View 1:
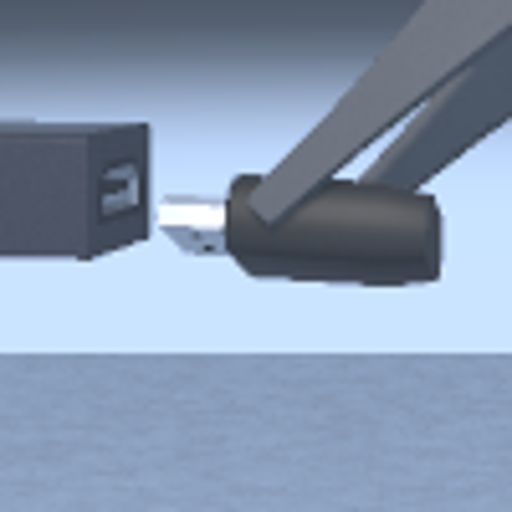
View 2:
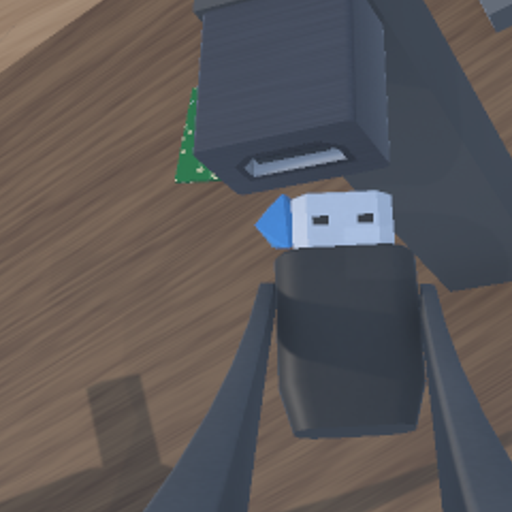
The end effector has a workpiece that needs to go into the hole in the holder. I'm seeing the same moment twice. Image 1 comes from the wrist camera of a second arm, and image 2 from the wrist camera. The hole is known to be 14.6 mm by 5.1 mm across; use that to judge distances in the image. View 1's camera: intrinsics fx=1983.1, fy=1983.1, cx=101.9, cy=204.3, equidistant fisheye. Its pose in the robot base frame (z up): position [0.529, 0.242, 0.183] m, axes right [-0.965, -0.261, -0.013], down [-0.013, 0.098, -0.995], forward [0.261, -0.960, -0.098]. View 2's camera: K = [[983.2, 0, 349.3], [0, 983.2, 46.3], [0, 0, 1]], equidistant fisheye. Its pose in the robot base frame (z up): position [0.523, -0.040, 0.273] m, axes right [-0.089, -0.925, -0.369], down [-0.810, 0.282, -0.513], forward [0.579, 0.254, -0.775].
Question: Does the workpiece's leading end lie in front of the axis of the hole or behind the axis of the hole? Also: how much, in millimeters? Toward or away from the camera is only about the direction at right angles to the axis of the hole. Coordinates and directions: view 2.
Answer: Behind, 2 mm
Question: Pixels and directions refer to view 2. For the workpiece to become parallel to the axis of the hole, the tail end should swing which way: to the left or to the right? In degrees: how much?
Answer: Left, 2°
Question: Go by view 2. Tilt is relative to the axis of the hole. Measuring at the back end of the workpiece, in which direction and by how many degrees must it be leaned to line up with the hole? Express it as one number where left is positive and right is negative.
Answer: +2°
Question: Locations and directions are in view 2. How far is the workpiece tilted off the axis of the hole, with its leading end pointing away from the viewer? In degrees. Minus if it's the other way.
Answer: -2
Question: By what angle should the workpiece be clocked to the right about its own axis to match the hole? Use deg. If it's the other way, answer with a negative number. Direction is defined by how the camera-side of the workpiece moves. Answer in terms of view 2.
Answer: -22
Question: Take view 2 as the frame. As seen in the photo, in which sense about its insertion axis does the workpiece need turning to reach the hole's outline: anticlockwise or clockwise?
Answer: anticlockwise
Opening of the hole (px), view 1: [120, 188]
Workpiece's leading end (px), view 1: [171, 222]
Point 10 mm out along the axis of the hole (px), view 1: [198, 190]
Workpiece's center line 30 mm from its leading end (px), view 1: [408, 237]
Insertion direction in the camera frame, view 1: [-0.94, -0.02, 0.33]
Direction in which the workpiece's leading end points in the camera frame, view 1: [-0.95, -0.06, 0.30]
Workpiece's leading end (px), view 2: [341, 197]
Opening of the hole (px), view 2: [292, 160]
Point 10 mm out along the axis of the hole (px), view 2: [291, 225]
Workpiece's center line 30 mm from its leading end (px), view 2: [353, 407]
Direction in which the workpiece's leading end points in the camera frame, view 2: [-0.06, -0.84, 0.53]
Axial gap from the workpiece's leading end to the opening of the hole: 5 mm
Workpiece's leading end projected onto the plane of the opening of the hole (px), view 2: [340, 166]
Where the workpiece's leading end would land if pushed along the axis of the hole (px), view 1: [135, 221]
